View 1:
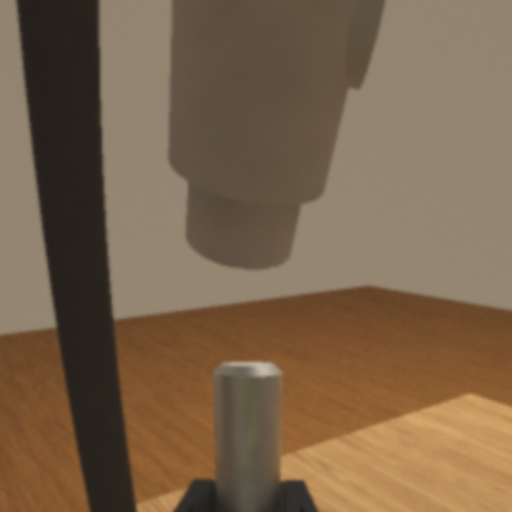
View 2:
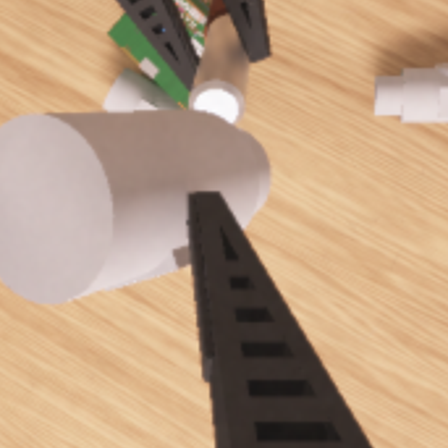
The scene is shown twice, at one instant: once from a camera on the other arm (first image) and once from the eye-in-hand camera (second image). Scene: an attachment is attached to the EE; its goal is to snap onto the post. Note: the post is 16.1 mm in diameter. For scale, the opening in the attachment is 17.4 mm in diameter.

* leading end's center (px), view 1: (239, 243)
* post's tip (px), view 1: (247, 364)
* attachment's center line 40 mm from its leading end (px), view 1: (267, 24)
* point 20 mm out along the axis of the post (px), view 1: (247, 273)
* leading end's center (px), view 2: (226, 173)
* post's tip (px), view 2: (215, 109)
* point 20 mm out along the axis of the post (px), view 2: (209, 144)
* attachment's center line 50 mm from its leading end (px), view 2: (105, 196)
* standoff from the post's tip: 27.2 mm
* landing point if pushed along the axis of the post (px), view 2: (233, 123)
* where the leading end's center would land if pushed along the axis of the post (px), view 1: (239, 362)
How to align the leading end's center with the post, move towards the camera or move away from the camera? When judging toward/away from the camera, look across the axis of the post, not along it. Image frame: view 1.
towards
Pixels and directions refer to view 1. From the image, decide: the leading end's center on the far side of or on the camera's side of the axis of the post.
far side
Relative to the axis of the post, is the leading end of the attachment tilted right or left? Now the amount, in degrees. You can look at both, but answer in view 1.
left, 8 degrees
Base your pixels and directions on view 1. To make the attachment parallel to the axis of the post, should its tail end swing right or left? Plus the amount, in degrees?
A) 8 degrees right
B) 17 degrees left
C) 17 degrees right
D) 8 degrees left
D
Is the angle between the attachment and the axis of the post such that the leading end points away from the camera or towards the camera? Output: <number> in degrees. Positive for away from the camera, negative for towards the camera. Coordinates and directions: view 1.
33
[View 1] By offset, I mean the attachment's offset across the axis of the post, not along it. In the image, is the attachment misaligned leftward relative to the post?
Yes
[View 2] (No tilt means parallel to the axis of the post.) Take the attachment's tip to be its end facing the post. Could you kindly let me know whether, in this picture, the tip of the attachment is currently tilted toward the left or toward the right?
The tip is tilted toward the right.
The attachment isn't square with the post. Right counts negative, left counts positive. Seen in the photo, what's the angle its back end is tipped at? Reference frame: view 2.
27°
